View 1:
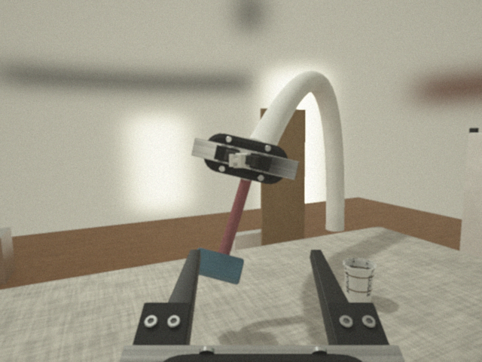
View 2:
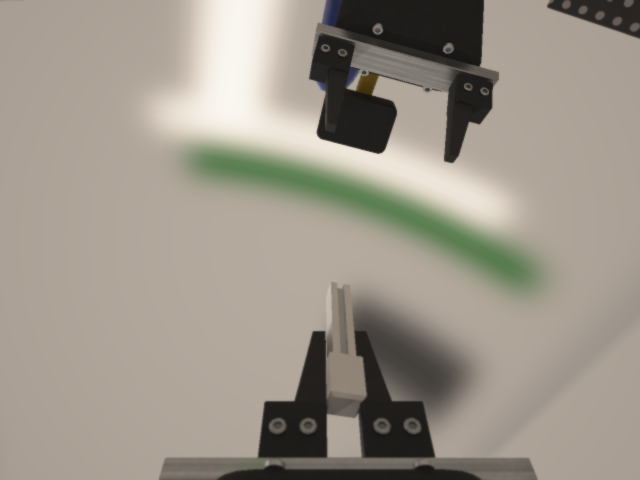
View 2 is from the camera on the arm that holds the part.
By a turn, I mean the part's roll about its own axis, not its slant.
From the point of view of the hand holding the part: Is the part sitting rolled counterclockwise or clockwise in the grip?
clockwise

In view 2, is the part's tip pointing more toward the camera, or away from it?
away

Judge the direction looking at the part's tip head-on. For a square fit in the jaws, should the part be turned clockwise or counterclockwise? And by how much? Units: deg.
14° clockwise
